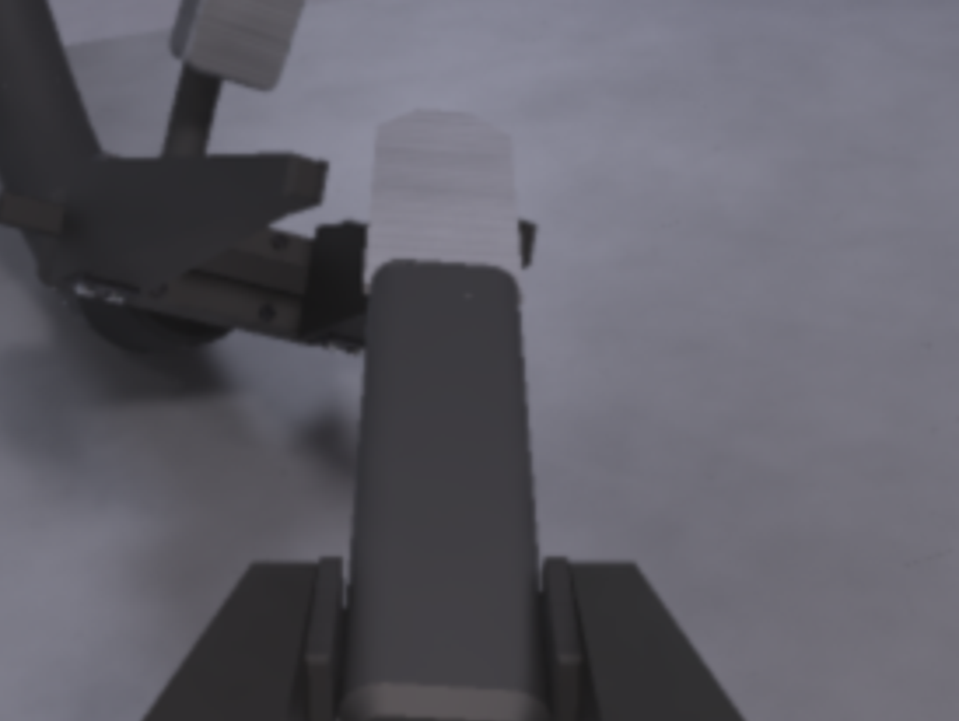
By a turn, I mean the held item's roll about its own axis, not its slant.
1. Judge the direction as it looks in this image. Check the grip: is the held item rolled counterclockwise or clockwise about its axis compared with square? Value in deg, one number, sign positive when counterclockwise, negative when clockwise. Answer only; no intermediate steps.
-5

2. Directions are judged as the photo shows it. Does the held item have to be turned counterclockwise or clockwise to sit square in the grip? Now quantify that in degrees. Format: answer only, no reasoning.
5° counterclockwise
